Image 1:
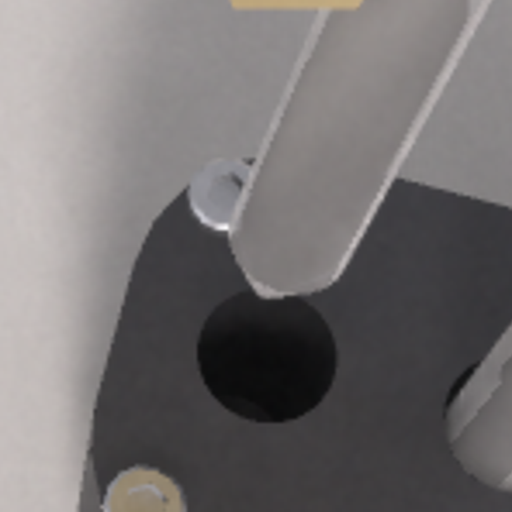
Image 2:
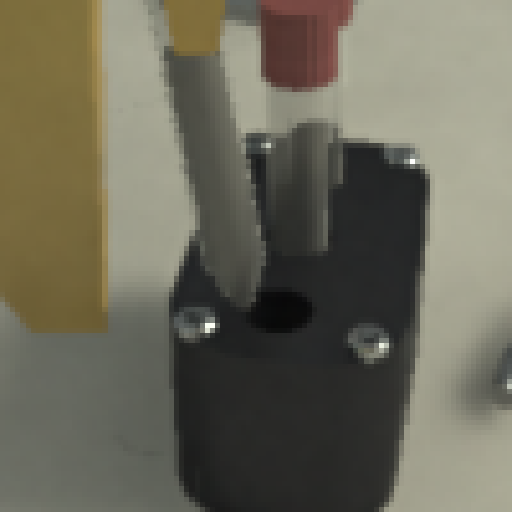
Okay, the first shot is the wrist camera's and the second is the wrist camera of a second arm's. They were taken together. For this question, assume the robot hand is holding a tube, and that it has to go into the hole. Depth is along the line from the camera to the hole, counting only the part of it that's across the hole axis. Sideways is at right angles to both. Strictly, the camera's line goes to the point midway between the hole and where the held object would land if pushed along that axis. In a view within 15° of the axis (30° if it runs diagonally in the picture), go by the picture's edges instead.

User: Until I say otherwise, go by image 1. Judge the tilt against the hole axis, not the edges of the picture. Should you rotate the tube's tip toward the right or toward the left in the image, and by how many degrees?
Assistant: Toward the right, 2°
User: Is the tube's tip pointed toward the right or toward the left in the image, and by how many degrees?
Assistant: Toward the left, 2°
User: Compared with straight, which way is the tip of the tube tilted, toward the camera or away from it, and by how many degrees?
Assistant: Toward the camera, 10°
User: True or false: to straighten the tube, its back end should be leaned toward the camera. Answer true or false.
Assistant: true
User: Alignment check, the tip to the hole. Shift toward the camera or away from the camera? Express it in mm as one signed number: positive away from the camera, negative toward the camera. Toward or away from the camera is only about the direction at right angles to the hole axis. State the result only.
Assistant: -4.8
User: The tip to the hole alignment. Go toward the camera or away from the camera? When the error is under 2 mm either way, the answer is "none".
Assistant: toward
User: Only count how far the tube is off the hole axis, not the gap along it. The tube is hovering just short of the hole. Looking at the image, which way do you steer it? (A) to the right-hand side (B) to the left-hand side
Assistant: A
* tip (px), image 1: (267, 284)
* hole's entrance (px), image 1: (267, 355)
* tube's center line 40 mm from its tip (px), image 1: (402, 5)
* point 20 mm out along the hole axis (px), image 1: (300, 276)
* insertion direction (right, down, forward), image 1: [0.02, 0.39, 0.92]
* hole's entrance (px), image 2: (278, 310)
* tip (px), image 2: (243, 306)
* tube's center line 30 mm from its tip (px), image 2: (206, 122)
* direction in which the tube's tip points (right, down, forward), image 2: [0.22, 0.80, 0.55]
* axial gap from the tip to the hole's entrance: 1.1 mm
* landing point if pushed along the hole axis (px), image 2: (243, 312)
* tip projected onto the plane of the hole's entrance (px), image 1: (265, 288)
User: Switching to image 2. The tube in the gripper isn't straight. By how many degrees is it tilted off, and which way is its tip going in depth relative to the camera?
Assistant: 5°, tip toward the camera
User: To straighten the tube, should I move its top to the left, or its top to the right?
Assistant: Top to the right
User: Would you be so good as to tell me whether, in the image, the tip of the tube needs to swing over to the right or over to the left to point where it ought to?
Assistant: It needs to swing 9° over to the left.
